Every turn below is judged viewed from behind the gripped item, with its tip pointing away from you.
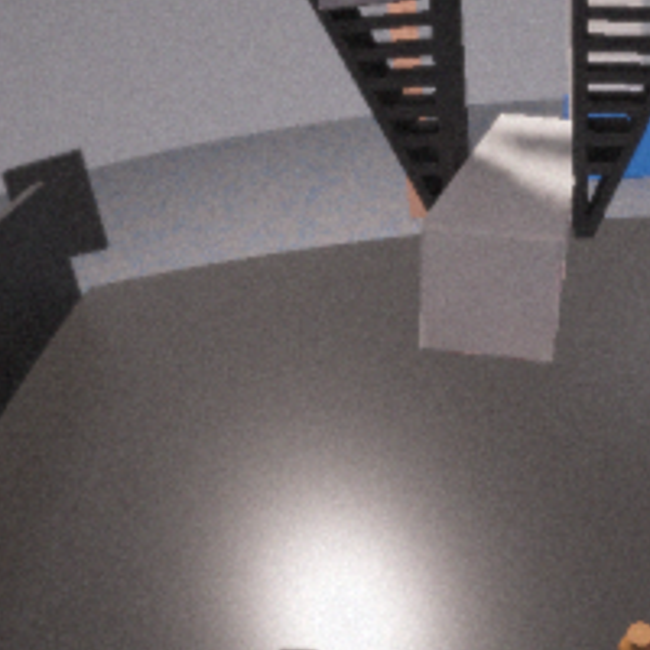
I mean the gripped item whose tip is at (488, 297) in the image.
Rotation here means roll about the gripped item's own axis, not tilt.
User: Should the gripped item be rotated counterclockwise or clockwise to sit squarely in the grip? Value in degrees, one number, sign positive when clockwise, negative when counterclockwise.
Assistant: 6

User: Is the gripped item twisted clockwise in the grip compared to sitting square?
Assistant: no
